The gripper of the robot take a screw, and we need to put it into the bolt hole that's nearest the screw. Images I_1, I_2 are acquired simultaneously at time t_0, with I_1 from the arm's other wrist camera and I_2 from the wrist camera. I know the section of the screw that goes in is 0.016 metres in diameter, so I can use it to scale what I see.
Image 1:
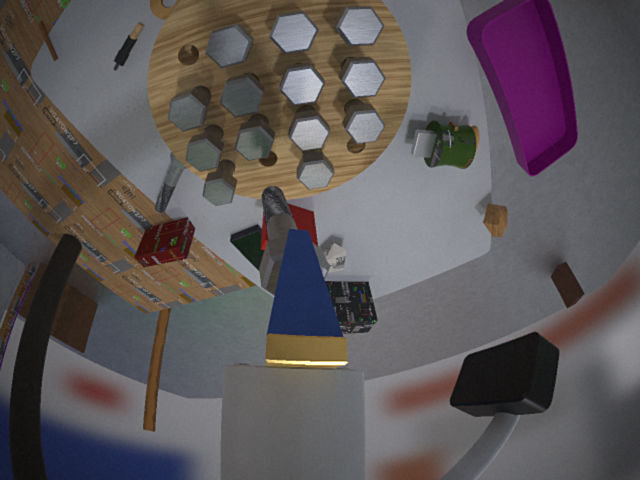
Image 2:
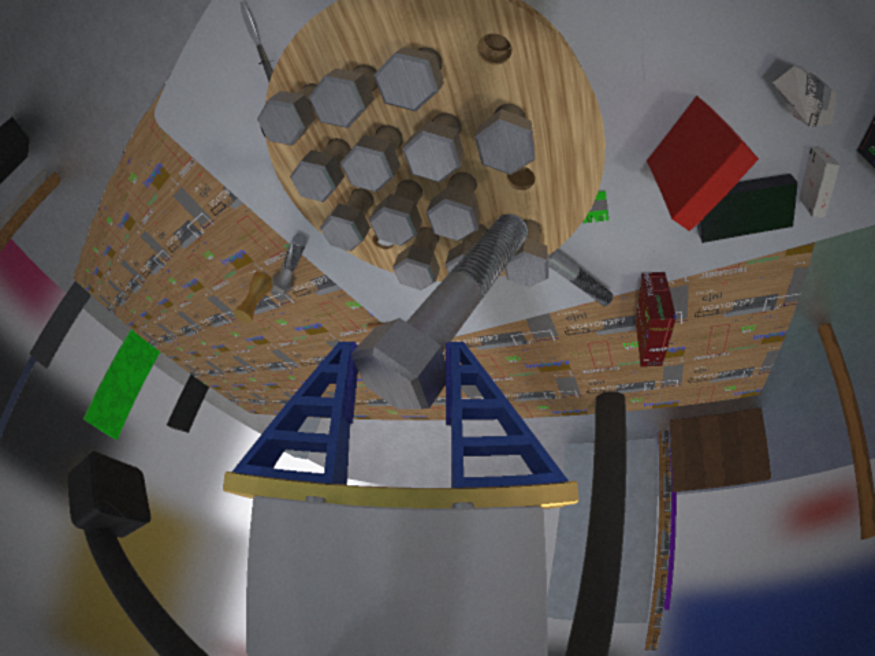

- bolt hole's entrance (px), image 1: (267, 158)
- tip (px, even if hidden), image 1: (272, 195)
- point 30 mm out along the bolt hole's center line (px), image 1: (265, 178)
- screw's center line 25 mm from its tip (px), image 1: (276, 209)
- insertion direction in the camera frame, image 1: [-0.10, -0.74, 0.67]
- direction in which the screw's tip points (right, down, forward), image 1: [-0.25, -0.48, 0.84]
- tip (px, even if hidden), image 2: (512, 228)
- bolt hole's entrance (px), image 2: (520, 178)
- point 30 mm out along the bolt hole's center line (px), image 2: (518, 207)
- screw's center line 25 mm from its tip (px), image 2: (490, 255)
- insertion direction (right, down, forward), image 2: [0.20, -0.80, 0.56]
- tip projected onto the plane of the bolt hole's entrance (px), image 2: (517, 169)
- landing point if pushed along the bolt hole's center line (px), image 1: (274, 156)

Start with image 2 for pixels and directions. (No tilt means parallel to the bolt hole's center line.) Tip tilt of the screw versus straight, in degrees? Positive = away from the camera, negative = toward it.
+8°

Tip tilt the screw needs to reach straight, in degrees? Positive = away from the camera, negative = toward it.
-8°

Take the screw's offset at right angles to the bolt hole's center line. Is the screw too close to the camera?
Yes.

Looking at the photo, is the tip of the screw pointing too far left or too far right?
It's pointing too far right.

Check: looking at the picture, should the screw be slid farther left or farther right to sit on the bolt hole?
Farther right

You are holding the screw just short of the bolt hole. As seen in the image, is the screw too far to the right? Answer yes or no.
No
